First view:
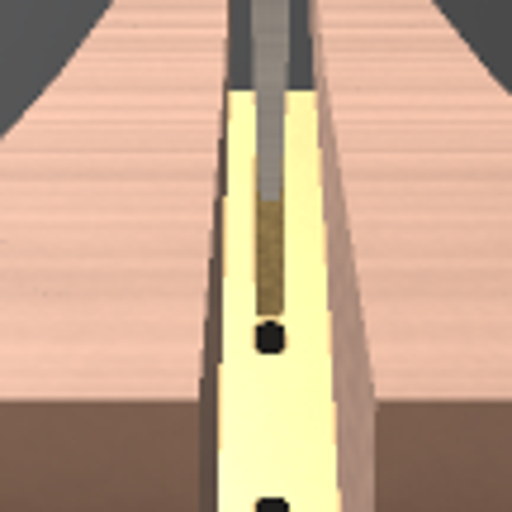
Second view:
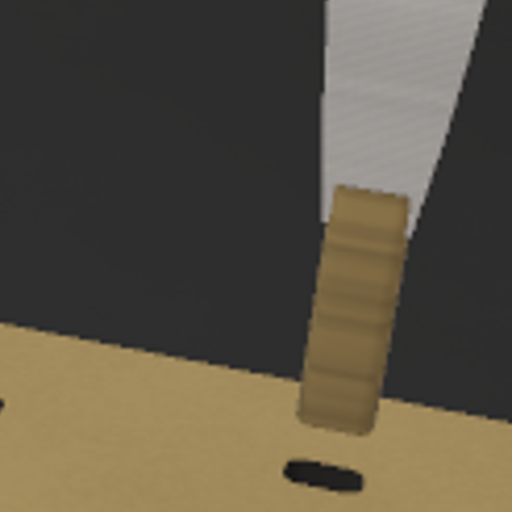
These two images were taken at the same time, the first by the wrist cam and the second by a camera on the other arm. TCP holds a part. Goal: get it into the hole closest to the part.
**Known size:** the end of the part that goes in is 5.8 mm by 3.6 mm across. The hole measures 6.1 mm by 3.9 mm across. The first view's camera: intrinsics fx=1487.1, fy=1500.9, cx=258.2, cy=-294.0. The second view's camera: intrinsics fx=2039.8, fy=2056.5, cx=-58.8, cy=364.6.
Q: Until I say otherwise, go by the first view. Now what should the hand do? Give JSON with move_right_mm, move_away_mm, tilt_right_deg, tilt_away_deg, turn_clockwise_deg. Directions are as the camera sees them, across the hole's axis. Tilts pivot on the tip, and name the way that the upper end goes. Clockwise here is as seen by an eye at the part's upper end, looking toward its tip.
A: {"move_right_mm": 0.0, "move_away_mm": 0.1, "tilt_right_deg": 0, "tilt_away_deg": 0, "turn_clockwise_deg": 0}
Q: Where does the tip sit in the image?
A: [269, 303]
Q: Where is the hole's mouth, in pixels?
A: [269, 337]
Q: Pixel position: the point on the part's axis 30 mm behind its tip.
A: [270, 75]
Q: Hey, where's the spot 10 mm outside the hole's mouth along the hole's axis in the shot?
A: [269, 264]
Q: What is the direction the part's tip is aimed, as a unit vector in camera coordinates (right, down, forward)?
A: [0.00, 0.97, 0.24]
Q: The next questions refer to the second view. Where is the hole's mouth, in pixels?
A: [323, 476]
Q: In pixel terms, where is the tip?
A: [335, 420]
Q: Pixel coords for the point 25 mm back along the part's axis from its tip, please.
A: [389, 100]
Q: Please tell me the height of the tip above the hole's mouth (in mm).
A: 5 mm
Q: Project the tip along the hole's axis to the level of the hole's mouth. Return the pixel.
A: [325, 476]
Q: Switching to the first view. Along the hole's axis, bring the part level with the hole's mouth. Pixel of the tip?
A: [269, 338]
